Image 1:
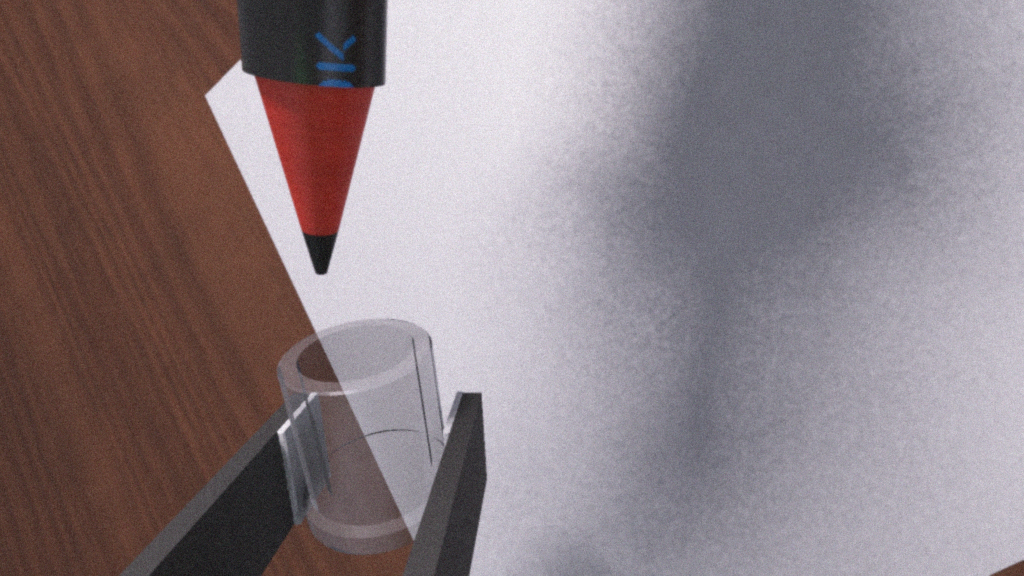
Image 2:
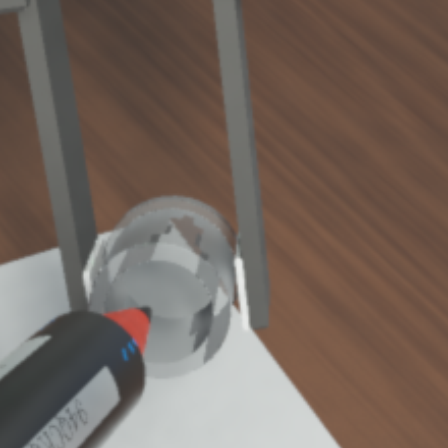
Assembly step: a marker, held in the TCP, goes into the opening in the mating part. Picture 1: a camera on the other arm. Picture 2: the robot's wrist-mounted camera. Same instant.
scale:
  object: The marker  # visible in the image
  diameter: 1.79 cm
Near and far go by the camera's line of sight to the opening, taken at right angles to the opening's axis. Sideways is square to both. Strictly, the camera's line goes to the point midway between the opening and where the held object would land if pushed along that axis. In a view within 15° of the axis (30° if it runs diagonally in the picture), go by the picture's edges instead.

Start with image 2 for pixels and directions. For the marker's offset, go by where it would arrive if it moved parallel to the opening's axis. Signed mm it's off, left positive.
2.0 mm
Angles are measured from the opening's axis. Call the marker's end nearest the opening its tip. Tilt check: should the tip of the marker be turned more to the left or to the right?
left
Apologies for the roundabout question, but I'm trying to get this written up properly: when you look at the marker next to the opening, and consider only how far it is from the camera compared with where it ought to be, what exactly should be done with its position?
Move it farther from the camera
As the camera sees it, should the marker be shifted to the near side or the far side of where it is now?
the far side
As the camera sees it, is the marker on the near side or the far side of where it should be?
the near side
